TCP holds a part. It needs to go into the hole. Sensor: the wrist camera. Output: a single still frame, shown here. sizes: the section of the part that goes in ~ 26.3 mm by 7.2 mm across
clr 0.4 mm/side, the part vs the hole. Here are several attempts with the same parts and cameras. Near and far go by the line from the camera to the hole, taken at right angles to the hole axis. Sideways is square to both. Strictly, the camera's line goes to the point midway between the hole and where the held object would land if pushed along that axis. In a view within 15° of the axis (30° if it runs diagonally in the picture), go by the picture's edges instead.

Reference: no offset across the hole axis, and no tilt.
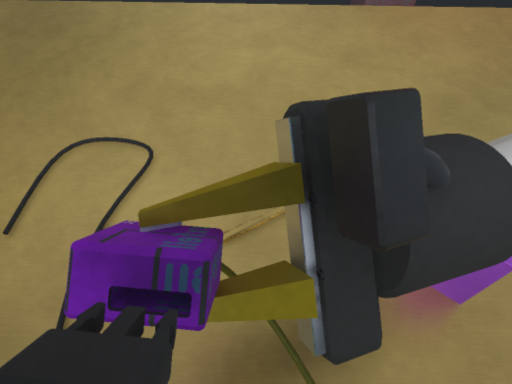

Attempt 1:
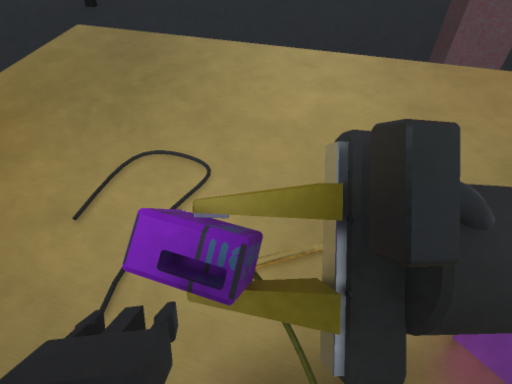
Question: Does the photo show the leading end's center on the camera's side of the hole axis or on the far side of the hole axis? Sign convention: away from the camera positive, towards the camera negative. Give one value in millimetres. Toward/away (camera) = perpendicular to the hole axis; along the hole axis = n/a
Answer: 9.1
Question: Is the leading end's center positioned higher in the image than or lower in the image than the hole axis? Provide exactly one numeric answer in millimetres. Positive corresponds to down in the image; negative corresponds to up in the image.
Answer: 5.5
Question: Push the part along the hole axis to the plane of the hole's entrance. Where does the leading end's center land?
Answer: [176, 294]
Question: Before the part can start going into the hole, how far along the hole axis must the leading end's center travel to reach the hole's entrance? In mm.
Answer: 30.9 mm

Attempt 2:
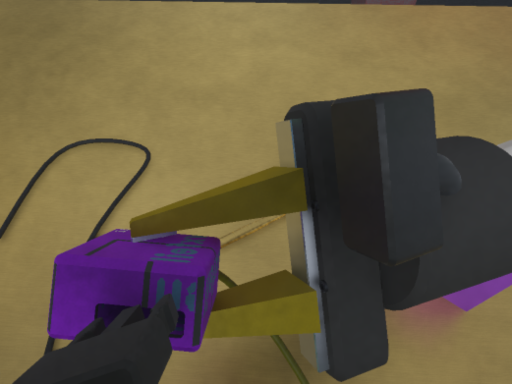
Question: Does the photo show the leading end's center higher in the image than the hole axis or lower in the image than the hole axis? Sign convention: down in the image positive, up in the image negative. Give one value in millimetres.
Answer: -2.1
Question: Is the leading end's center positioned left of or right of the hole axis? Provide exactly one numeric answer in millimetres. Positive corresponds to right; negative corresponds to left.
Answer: 0.3
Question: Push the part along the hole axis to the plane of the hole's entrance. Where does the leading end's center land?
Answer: [140, 313]
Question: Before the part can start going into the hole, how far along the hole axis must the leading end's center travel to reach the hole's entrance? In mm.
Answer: 3.4 mm

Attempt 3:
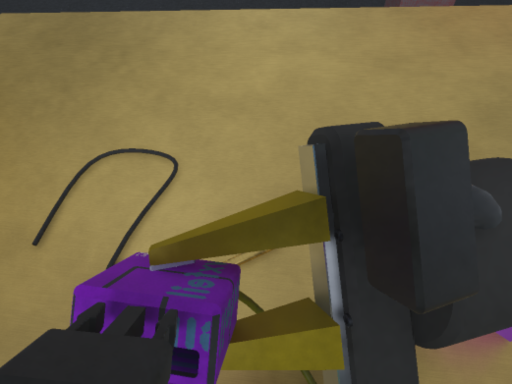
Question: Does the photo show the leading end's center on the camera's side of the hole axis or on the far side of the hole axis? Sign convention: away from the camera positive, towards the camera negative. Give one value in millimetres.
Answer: -7.0
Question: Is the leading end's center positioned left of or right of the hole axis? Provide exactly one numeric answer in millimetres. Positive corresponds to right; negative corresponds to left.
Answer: -11.0
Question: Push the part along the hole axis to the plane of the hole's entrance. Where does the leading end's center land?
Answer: [141, 313]
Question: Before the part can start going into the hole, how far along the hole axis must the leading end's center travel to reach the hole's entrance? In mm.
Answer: 3.7 mm

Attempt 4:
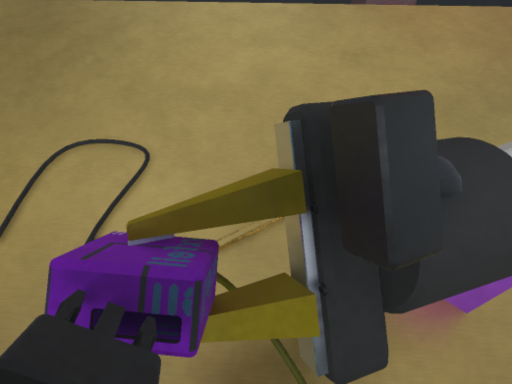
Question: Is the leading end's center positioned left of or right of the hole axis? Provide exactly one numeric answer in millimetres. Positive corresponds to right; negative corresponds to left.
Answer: -6.9
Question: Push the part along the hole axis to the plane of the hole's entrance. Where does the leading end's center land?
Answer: [115, 311]
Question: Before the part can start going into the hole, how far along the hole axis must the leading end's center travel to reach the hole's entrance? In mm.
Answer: 2.7 mm

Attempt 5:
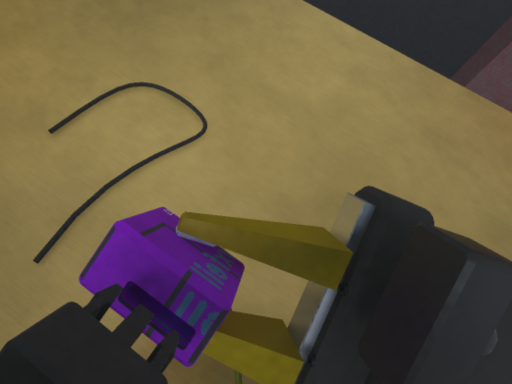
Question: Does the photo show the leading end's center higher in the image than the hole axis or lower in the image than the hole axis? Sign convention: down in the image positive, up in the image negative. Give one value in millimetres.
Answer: -3.6
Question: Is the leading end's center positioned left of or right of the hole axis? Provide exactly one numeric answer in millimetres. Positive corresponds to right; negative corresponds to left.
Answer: -0.4
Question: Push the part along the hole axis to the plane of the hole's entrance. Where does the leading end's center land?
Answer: [155, 303]
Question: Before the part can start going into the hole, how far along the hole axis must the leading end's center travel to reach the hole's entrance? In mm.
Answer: 11.1 mm

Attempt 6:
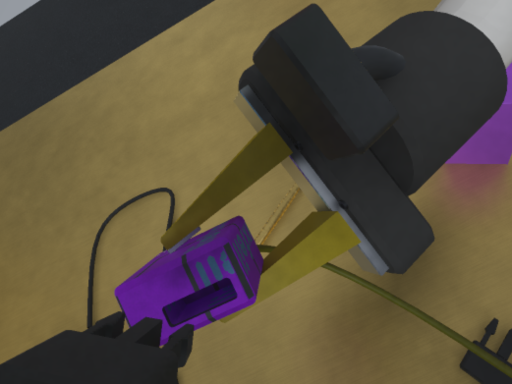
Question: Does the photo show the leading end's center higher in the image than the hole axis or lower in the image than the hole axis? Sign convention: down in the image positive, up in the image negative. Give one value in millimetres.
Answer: -1.4
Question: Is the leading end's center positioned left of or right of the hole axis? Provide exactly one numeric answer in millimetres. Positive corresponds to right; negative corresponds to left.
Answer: -7.5
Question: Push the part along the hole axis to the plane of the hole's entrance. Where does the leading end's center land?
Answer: [178, 297]
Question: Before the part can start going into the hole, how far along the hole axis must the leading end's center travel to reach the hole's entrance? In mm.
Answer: 22.7 mm

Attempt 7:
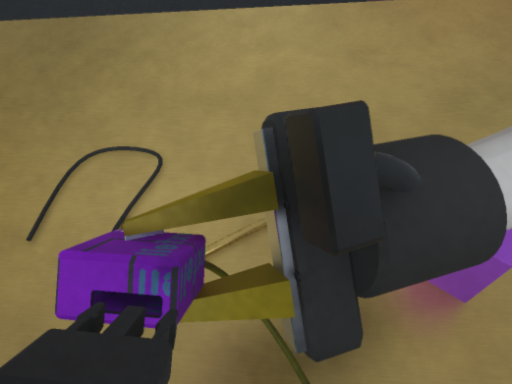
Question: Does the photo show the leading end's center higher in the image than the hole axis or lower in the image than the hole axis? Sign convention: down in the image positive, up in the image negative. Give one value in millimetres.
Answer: -6.1
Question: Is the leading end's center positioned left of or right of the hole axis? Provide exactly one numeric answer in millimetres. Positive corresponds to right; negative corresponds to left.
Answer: 14.3
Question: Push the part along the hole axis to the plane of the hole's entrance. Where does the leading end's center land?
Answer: [164, 288]
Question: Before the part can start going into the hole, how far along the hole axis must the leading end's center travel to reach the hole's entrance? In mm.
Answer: 23.8 mm
